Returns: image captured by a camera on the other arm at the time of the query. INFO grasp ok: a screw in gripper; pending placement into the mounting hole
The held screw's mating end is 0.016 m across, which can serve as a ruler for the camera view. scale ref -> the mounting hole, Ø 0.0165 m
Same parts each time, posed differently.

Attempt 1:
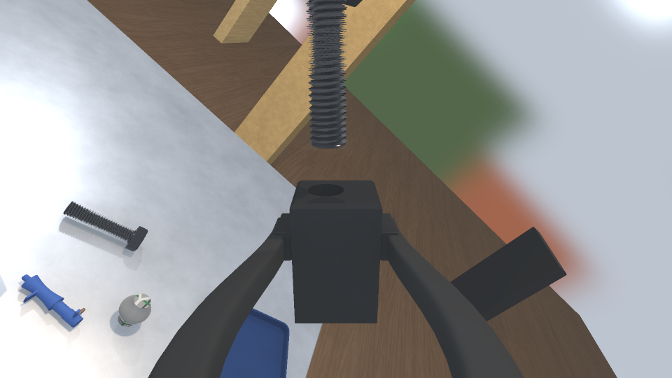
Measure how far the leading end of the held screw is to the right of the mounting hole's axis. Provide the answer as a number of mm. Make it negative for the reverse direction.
+1.3
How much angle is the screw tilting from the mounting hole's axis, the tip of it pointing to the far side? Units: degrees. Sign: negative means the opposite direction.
+1.8

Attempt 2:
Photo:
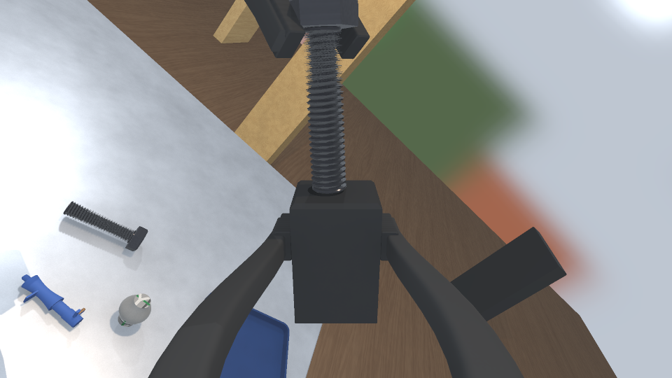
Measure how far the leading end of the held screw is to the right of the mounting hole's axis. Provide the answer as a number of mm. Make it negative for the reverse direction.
+1.5
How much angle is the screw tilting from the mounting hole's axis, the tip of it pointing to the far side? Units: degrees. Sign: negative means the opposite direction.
+0.2

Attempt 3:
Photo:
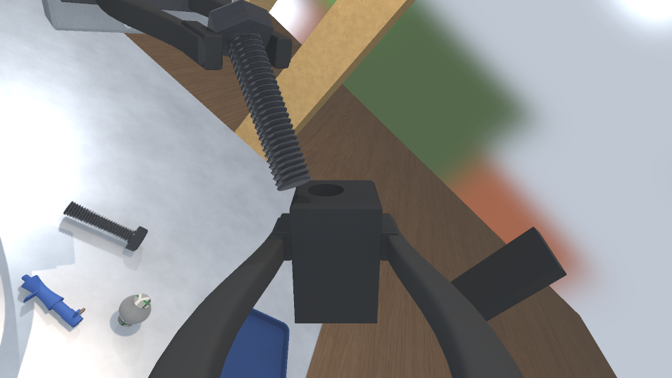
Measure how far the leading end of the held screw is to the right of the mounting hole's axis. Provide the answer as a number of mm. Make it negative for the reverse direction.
-13.3
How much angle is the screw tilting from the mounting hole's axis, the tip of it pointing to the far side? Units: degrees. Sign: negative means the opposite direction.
-26.3

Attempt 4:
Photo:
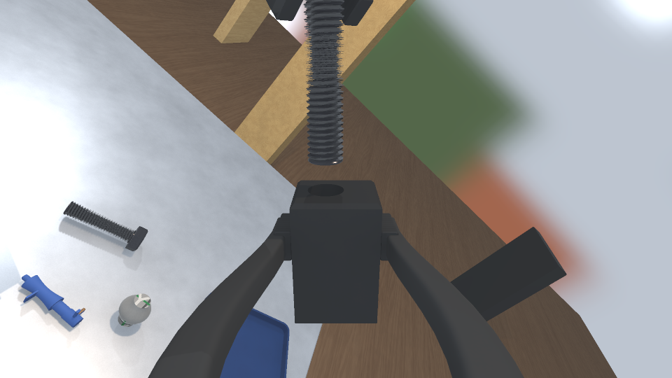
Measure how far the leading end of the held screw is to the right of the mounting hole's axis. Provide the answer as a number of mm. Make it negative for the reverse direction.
0.0
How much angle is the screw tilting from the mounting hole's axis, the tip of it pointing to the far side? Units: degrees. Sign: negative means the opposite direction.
0.0

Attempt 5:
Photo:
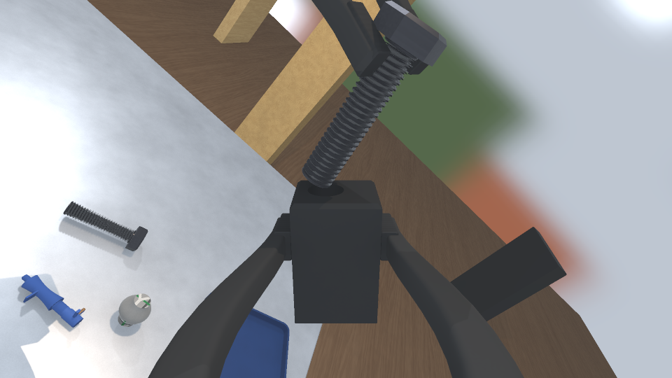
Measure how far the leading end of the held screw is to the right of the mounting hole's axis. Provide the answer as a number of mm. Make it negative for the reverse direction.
-4.4
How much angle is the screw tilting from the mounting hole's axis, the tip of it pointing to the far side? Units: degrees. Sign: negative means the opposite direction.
+11.8

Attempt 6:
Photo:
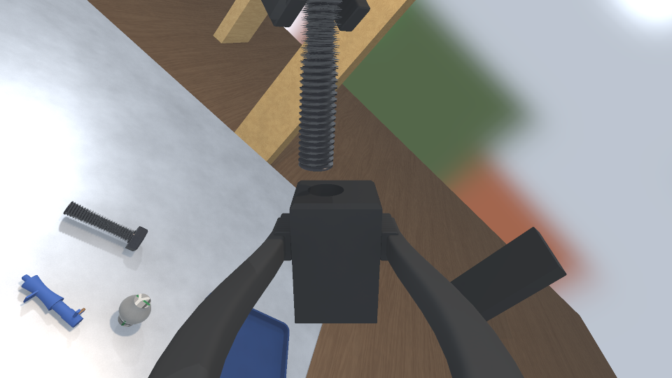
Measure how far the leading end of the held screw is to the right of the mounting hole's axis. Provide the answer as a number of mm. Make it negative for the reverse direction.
-4.4
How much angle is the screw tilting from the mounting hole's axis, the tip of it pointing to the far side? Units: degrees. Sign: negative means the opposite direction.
+3.7

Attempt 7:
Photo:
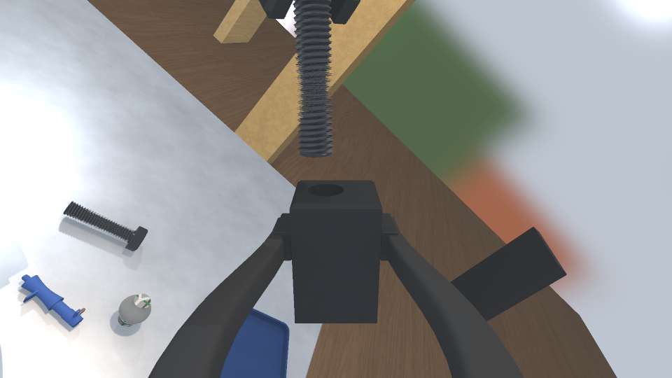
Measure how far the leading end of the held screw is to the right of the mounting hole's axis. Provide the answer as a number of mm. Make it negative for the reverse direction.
-4.3
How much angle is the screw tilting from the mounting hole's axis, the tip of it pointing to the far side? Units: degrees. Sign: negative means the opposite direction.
-4.9

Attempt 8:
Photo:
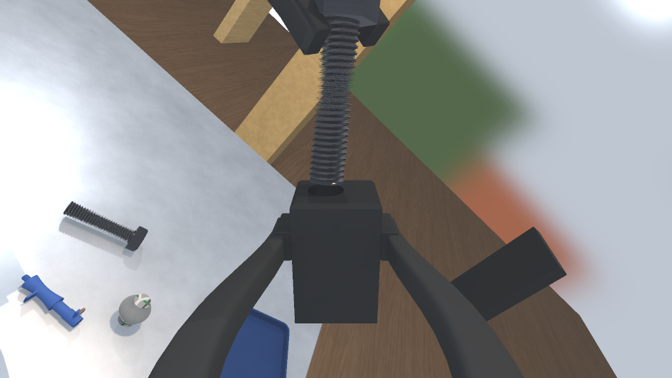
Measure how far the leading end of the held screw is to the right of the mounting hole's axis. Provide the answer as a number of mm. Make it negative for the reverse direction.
+0.1
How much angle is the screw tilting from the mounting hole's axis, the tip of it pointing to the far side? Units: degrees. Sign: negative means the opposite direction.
-4.5
